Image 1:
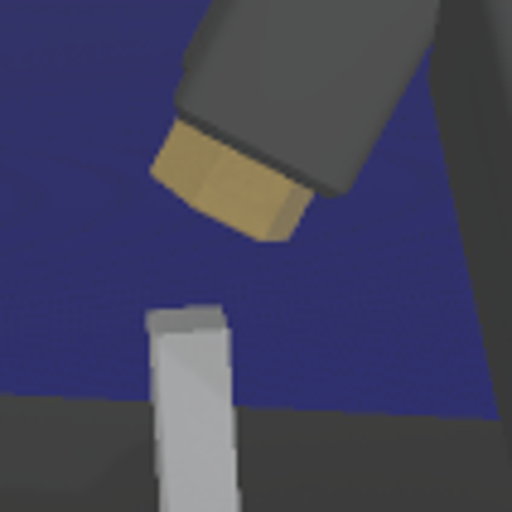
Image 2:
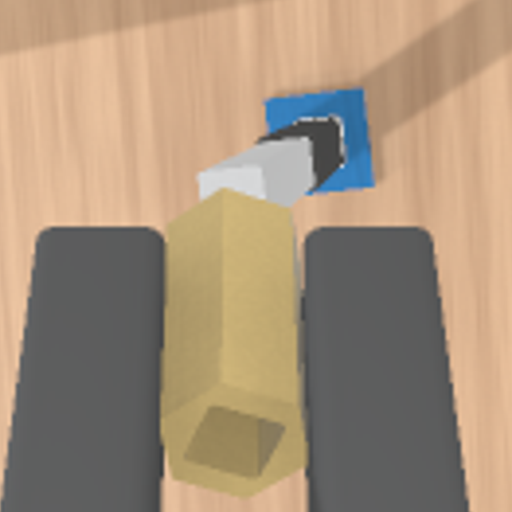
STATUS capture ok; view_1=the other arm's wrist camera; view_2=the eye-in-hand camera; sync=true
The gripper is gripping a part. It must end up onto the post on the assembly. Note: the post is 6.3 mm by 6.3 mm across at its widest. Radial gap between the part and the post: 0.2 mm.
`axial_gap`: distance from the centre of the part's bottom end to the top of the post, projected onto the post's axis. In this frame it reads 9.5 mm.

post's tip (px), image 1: [187, 320]
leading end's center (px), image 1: [217, 207]
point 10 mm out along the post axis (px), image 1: [180, 208]
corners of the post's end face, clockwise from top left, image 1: [146, 311], [220, 305], [228, 329], [153, 335]
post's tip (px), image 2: [233, 200]
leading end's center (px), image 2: [234, 243]
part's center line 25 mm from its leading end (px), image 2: [234, 427]
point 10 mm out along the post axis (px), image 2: [219, 209]
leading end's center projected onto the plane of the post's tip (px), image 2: [246, 232]
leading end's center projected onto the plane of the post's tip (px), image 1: [224, 313]
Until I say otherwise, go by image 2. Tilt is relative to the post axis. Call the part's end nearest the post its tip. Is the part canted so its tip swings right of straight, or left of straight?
Left
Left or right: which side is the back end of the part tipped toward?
Right
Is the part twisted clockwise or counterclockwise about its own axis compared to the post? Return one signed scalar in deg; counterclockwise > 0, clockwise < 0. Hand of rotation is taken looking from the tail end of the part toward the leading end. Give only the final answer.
-30
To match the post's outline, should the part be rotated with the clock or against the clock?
against
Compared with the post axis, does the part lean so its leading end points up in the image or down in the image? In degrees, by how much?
up, 31°
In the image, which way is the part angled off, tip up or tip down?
Tip up
